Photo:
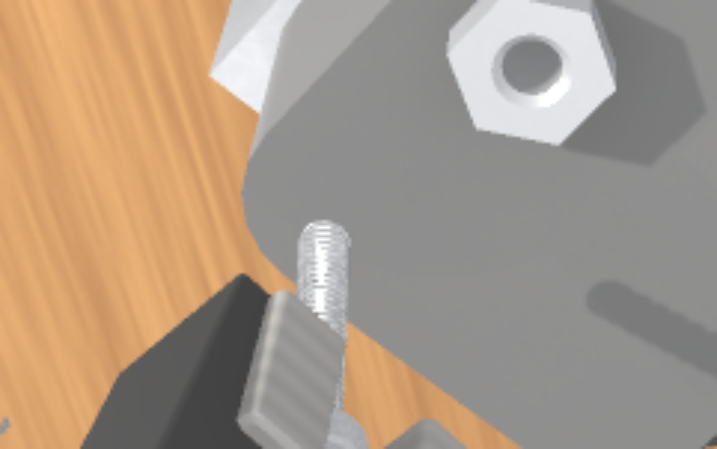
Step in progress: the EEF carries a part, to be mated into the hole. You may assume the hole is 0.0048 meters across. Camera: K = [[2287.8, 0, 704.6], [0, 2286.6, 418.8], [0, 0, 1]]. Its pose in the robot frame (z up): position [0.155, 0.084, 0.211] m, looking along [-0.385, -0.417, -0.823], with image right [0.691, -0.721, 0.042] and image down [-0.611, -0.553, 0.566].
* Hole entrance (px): (532, 71)
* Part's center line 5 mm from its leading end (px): (323, 276)
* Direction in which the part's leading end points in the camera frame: [-0.10, -0.62, 0.78]
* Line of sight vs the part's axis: 34°
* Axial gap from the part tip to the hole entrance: 8.4 mm
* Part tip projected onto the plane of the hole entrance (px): (334, 188)
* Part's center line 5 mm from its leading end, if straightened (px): (318, 273)
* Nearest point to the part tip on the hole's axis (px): (529, 120)
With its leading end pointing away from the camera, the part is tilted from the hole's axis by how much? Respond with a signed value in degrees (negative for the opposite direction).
-4
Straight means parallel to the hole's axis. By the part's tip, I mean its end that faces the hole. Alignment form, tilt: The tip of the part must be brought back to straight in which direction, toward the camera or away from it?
The tip must be brought back 4° away from the camera.
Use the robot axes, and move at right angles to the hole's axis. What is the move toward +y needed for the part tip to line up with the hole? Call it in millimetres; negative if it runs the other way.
-4.9
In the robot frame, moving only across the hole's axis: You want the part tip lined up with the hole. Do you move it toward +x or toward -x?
+x
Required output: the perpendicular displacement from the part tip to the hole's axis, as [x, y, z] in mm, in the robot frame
[18.6, -4.9, 0.0]
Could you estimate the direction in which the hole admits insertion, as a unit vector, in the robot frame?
[0.00, 0.00, -1.00]
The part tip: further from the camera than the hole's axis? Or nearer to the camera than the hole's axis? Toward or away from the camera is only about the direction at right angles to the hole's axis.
Further
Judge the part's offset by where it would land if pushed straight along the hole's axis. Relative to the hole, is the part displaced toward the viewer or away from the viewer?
Away from the viewer
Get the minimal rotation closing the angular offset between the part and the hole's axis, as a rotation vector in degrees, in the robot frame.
[-5, 1, 0]
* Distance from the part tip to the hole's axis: 19.2 mm
